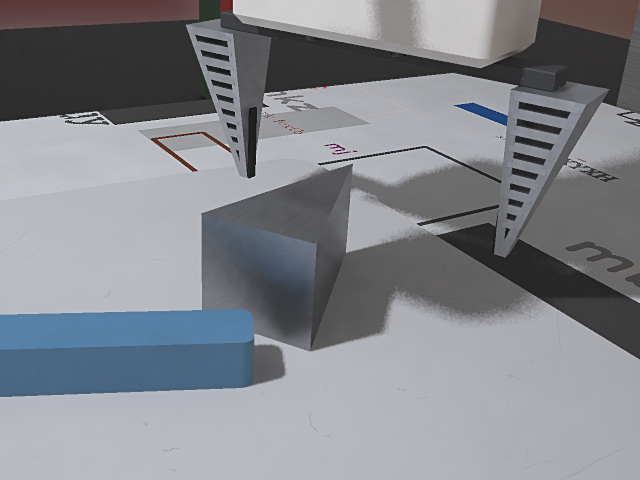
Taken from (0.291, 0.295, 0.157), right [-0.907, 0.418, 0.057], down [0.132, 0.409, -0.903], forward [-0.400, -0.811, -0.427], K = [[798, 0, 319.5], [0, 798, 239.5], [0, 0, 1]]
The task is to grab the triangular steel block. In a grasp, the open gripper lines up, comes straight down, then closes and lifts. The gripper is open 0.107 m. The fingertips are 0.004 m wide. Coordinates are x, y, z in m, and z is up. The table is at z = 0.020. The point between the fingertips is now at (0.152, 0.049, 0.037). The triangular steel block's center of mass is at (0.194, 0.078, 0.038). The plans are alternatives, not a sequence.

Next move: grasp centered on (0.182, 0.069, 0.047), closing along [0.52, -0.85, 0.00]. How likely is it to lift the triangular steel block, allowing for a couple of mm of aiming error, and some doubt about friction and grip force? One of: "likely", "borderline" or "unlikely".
likely

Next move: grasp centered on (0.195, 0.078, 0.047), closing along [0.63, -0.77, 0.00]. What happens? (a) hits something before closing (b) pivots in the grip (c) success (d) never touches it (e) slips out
c

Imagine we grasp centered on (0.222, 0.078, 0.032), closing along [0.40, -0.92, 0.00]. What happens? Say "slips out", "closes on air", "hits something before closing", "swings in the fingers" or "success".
slips out

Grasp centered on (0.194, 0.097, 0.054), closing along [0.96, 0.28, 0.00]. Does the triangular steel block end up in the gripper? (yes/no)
no

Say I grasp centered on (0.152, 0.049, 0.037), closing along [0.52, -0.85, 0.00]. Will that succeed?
No.

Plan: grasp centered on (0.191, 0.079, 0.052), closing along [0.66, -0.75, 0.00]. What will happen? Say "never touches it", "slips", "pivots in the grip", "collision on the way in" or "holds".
holds

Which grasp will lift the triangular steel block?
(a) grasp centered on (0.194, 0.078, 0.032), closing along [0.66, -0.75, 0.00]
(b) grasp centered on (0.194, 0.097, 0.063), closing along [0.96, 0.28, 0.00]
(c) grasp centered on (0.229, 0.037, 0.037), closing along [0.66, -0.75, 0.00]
(a)

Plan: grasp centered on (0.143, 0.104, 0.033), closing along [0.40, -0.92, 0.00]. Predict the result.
A finger hits the triangular steel block on the way in.

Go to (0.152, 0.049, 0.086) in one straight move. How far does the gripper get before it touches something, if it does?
All the way

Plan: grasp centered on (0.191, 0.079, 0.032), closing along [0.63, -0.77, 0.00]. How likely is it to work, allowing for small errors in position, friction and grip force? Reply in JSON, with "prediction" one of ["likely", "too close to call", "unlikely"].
{"prediction": "likely"}
